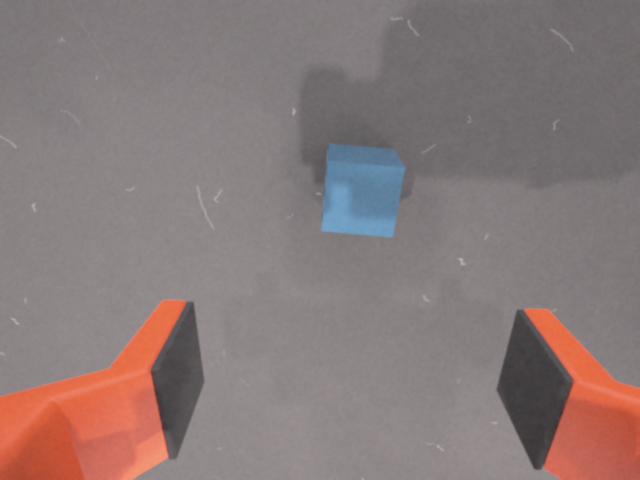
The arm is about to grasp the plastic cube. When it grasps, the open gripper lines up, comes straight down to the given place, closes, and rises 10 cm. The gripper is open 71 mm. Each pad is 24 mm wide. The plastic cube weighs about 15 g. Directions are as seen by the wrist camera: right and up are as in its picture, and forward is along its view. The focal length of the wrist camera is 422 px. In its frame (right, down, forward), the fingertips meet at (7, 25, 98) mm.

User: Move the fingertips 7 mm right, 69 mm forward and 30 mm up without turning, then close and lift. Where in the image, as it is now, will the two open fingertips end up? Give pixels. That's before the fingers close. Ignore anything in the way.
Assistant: (267, 224) and (446, 228)

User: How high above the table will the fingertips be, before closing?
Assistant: 9 mm

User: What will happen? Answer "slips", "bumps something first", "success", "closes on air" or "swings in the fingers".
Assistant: success
